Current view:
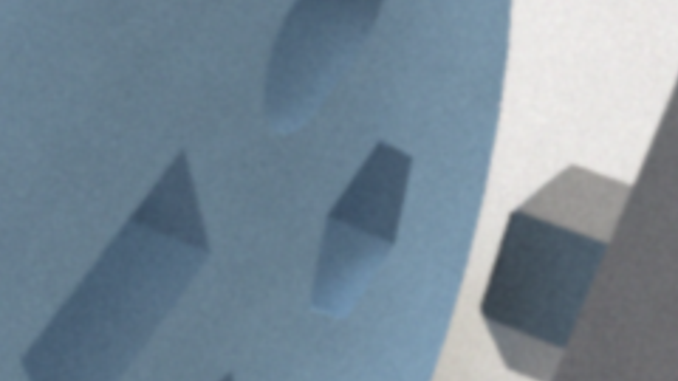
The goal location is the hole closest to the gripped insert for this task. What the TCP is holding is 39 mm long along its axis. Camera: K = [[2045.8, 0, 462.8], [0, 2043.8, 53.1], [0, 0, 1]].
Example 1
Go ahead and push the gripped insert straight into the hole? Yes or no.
No. Swing the gripped insert's back end 7° away from the viewer, pivoting on its tip. Twist it 22° anticlockwise, as seen from its back end. Shift the gripped insert 4.1 mm toward the bottom of the picture and 6.9 mm away from the viewer. Then guide it straight in.
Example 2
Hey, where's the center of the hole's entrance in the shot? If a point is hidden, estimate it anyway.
(362, 231)
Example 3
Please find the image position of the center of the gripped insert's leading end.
(530, 262)
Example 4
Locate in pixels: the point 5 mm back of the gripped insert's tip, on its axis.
(567, 277)
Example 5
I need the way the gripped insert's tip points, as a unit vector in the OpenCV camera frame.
[-0.84, -0.28, 0.46]
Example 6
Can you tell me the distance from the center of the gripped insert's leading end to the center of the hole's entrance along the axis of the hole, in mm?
23.2 mm
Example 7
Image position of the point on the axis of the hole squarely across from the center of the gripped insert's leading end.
(531, 301)
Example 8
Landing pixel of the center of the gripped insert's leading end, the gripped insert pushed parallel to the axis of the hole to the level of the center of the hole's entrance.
(356, 191)
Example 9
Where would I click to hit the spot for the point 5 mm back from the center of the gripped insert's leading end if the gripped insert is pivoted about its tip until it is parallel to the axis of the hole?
(569, 278)
